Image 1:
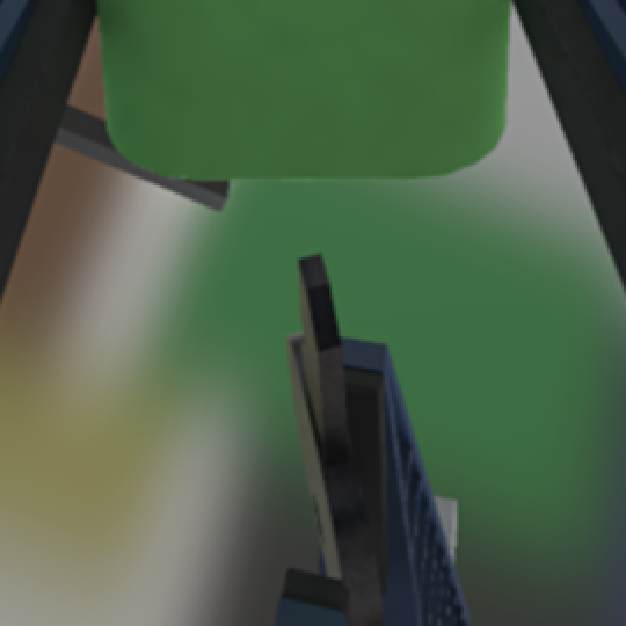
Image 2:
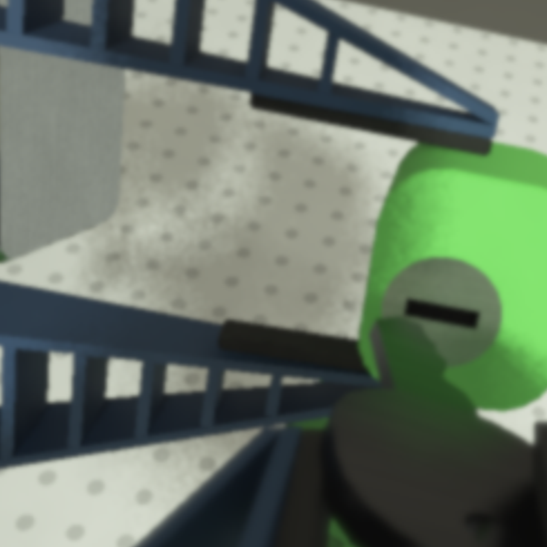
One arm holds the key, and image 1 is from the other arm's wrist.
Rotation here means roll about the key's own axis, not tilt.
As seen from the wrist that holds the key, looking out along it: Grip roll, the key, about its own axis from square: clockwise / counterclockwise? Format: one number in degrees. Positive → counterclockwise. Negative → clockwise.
-26

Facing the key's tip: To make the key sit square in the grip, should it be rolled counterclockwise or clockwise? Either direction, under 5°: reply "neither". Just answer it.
clockwise

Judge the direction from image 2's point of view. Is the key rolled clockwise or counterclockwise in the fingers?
clockwise

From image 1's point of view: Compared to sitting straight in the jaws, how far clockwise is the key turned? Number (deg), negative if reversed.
-26
